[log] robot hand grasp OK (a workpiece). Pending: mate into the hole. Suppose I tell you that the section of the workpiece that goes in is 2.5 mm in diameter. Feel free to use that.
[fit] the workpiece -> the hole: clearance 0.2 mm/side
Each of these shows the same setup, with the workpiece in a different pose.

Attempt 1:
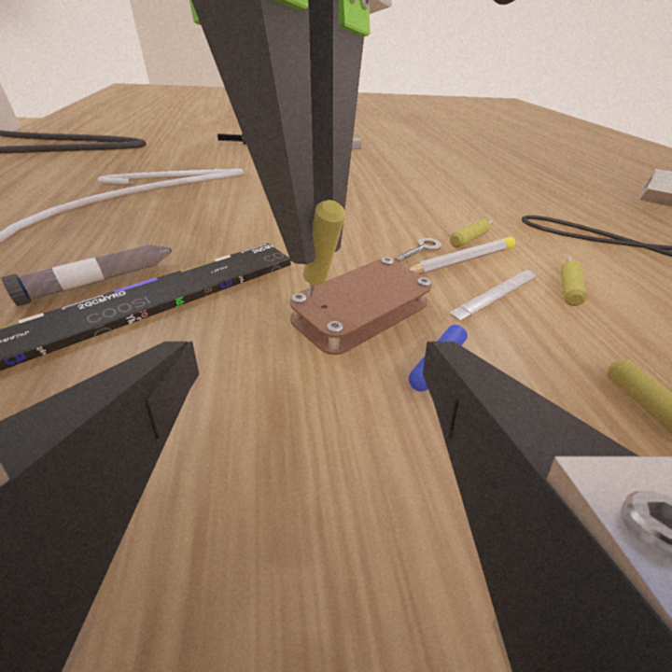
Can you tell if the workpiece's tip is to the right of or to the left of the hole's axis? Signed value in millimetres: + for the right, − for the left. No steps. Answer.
-7
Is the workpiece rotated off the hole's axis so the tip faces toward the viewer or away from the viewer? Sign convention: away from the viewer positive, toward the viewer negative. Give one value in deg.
18

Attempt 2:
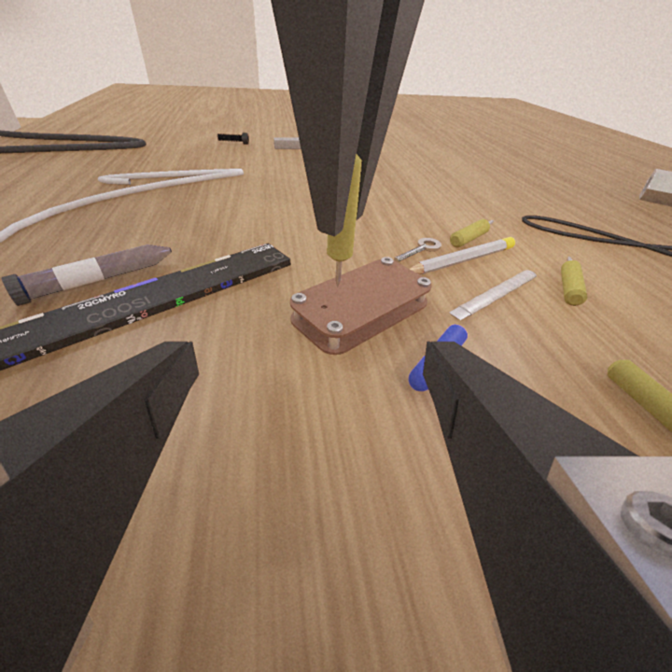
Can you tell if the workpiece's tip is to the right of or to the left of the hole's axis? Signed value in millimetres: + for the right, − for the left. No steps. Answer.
6
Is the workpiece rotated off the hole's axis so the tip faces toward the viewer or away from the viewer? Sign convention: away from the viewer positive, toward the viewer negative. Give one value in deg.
0

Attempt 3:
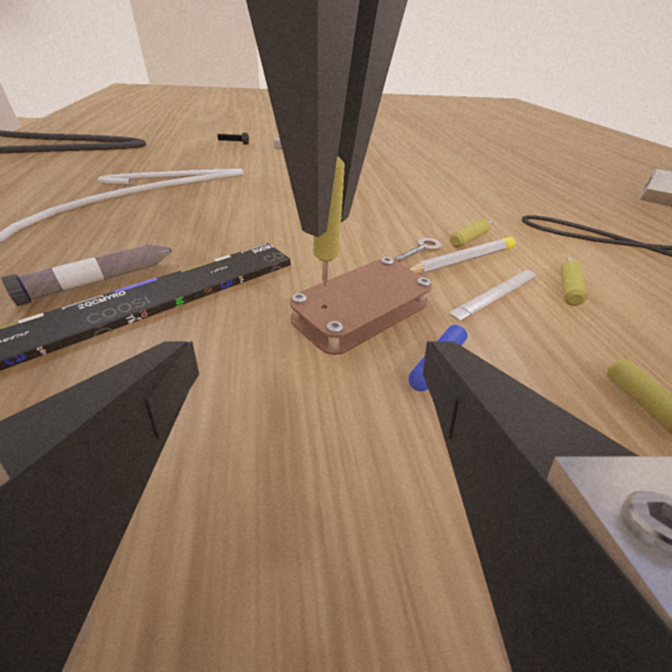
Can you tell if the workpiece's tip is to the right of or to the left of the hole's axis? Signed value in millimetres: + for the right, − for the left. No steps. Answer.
0
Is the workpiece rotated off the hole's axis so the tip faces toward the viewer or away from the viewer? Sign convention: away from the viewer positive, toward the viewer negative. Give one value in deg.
0

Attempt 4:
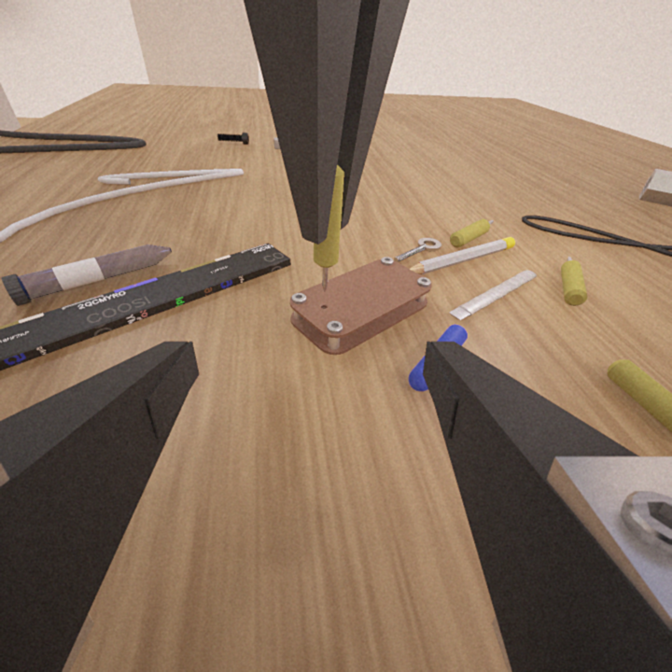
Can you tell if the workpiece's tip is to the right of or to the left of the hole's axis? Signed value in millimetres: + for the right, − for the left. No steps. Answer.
0
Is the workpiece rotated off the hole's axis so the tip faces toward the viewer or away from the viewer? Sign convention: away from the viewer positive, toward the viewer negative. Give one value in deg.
0

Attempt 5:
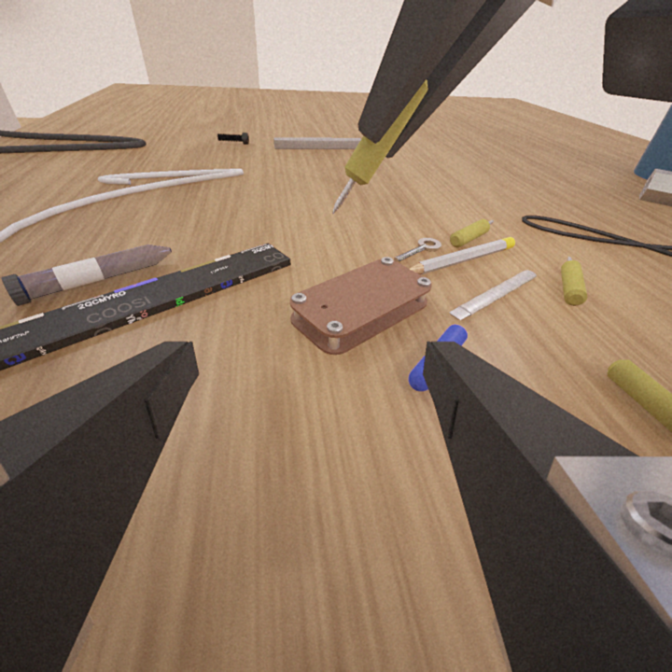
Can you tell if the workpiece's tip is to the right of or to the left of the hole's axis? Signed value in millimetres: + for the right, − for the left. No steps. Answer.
2
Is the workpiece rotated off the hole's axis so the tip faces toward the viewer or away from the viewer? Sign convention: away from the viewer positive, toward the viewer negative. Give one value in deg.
-17
